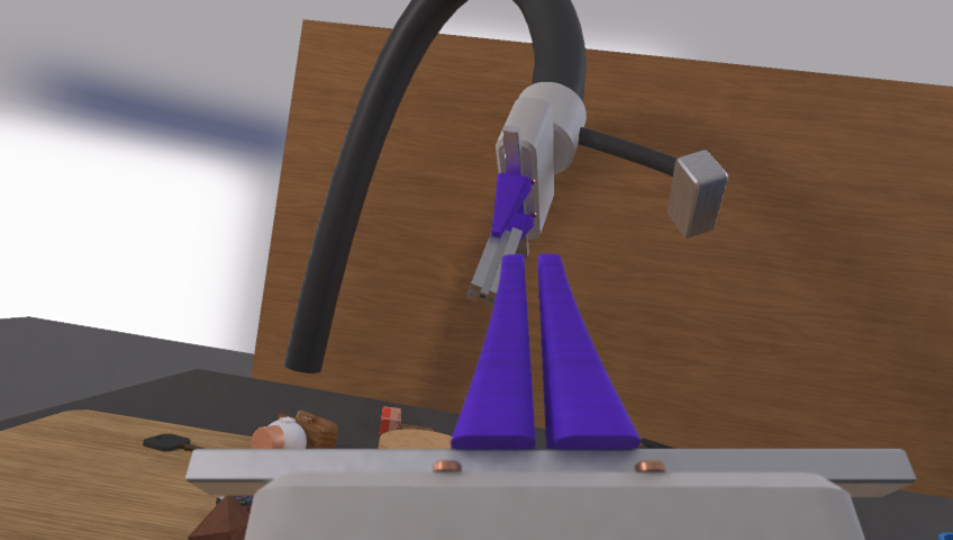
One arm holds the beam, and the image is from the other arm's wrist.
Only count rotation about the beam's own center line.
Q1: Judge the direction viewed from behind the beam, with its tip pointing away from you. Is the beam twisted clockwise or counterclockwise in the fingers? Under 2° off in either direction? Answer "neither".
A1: Counterclockwise
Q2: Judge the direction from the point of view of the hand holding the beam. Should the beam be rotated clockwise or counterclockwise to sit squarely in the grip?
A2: Clockwise
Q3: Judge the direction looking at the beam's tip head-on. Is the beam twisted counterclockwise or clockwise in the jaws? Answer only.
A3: Clockwise
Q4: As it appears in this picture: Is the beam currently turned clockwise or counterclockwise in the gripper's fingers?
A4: Clockwise
